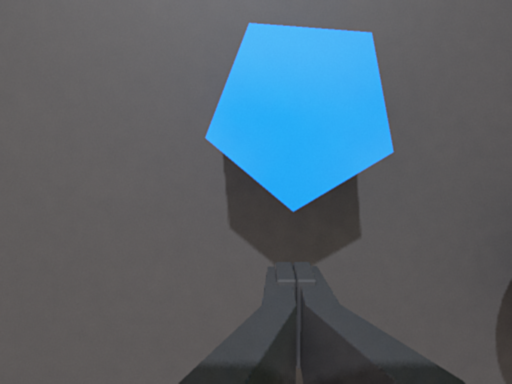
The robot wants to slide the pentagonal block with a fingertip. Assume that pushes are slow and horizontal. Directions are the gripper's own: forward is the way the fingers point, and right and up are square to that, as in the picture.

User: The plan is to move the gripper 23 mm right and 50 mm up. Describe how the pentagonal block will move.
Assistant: It slides, and turns counterclockwise by about 25° (seen from above).
